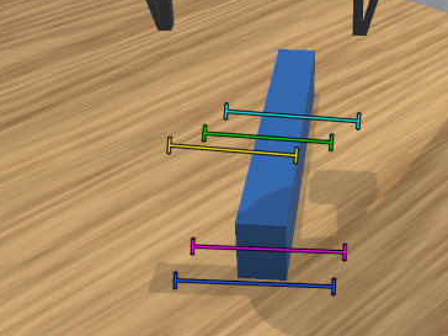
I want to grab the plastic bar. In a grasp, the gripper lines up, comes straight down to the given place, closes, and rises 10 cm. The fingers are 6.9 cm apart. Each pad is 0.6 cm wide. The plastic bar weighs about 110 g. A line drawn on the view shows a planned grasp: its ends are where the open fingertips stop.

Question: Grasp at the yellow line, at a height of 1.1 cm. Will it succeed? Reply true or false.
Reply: false
